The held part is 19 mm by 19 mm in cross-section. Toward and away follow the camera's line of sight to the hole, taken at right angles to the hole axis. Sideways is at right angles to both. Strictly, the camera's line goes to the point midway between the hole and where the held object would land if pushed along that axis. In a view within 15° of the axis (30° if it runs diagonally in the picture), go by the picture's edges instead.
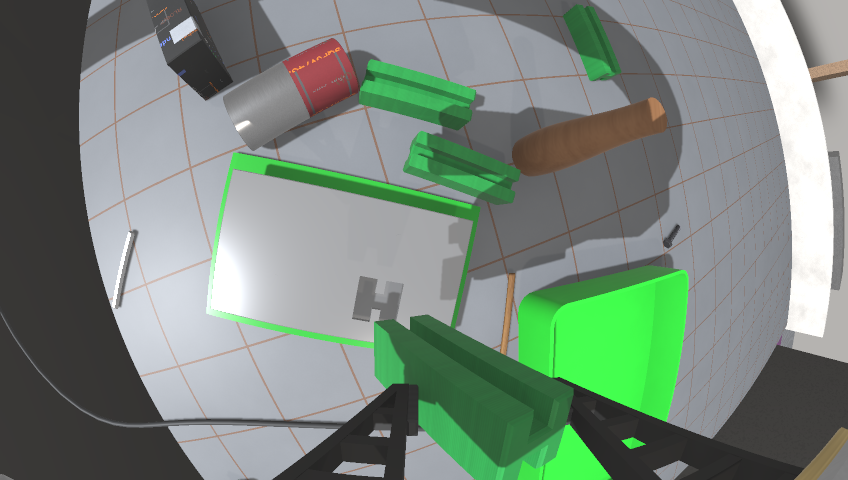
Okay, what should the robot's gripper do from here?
Swing the held part's tail end 15° left and 9° to the near side, pivoting on its tip. Twist it 11° clockwise, as seen from its tail end. Shift the held part 1.3 mm left and 4.1 mm to the near side. Then slide it straight in.
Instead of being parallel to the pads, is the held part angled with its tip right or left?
Left
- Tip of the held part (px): [400, 344]
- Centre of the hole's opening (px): [377, 301]
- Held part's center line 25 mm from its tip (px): [442, 377]
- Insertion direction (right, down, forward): [-0.23, -0.04, 0.97]
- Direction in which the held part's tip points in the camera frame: [-0.50, -0.09, 0.86]
